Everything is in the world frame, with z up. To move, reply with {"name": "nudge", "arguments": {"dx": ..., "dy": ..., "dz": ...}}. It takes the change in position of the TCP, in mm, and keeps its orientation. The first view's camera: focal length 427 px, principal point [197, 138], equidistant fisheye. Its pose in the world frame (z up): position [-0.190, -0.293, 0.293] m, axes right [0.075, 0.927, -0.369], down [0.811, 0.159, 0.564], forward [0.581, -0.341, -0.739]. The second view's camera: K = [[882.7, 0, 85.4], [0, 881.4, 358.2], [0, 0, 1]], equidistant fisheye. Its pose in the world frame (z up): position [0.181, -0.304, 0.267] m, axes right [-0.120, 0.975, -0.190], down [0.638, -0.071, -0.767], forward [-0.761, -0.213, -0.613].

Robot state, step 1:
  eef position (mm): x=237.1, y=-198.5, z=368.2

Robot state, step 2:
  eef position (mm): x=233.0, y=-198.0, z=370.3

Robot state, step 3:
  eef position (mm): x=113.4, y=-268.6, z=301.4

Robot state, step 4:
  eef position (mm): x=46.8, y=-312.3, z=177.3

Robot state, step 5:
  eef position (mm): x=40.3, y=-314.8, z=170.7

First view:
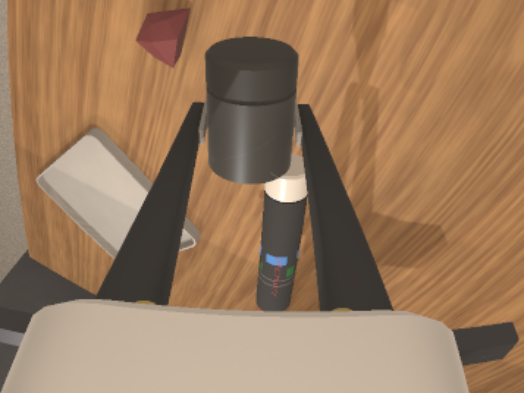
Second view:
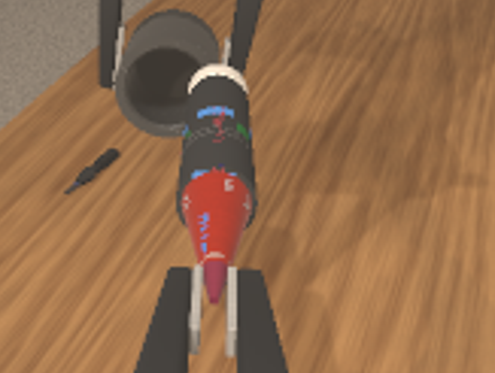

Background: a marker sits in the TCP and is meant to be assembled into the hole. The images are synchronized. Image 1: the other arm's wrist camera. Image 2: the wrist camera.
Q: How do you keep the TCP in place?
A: {"name": "nudge", "arguments": {"dx": 0.0, "dy": 0.0, "dz": 0.0}}
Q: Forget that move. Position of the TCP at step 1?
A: x=237.1, y=-198.5, z=368.2
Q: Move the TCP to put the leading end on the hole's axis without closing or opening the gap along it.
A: {"name": "nudge", "arguments": {"dx": -0.2, "dy": -15.9, "dz": 2.6}}
